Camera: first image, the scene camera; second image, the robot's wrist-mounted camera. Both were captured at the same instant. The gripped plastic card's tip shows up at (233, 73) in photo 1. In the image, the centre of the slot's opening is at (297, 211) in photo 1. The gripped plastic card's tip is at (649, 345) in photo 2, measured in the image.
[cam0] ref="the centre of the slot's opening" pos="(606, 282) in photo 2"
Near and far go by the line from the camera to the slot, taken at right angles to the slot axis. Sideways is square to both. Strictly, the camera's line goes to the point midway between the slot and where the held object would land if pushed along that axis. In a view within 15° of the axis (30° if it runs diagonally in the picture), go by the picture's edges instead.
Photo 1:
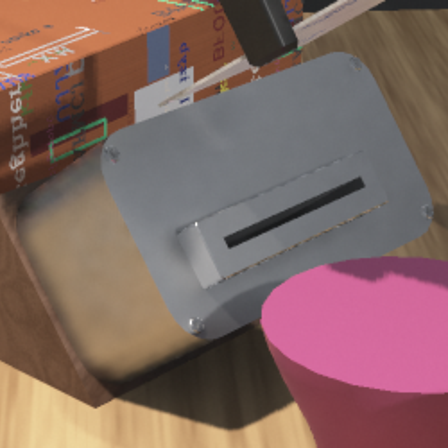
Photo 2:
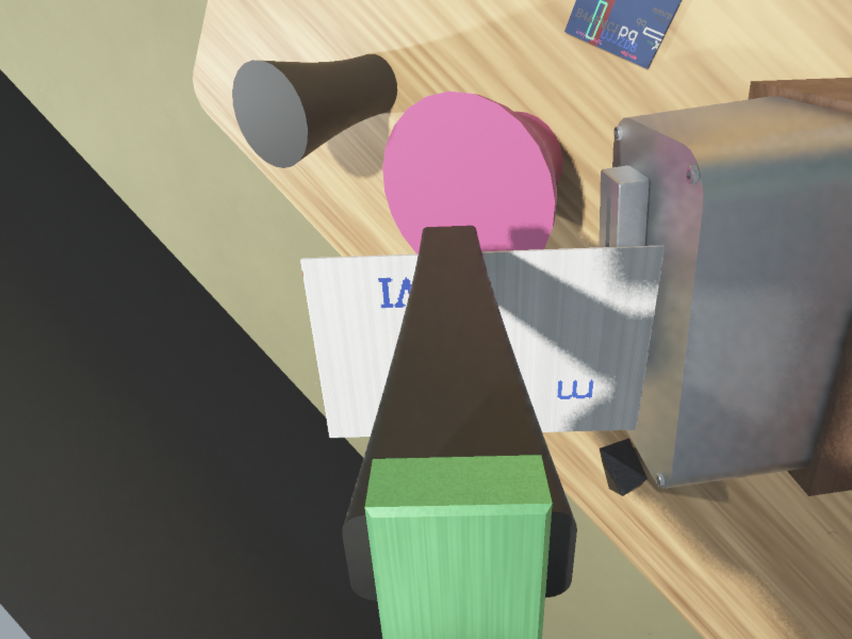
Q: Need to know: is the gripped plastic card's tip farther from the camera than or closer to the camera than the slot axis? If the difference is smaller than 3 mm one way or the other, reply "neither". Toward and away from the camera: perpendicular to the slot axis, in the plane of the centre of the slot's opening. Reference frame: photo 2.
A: closer
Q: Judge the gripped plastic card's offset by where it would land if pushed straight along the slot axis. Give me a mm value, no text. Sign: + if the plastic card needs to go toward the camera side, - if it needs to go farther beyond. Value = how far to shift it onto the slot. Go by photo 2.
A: -34
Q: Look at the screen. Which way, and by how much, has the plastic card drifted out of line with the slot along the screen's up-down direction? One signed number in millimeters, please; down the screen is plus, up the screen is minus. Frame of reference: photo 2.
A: +19 mm
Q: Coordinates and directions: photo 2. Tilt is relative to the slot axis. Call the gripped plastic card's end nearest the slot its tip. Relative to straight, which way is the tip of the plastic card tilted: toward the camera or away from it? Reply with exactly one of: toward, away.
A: toward
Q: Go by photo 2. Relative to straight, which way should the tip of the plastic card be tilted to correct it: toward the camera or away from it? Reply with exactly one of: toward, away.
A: away
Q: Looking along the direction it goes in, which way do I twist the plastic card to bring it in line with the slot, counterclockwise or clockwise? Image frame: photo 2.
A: Twist it 2° clockwise.
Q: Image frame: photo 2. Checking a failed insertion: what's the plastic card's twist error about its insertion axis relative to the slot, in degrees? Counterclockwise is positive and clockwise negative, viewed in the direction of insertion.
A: 2°
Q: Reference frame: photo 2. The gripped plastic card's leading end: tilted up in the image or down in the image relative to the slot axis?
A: down
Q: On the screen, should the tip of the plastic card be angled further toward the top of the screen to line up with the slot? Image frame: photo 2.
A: Yes
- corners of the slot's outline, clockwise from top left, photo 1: (223, 237), (360, 176), (365, 186), (228, 249)
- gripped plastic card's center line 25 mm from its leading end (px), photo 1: (291, 41)
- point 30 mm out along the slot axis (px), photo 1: (373, 169)
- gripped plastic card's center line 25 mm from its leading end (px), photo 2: (551, 348)
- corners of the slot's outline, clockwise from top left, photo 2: (606, 195), (610, 199), (605, 358), (602, 353)
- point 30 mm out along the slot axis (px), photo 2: (513, 296)
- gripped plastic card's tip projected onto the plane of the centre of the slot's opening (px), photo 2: (658, 343)
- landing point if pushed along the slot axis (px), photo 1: (227, 77)
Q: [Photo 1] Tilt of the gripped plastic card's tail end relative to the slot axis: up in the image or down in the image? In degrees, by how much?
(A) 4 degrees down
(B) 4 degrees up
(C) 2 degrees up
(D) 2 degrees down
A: A
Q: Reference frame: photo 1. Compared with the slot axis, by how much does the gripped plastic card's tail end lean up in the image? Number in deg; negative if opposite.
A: -4
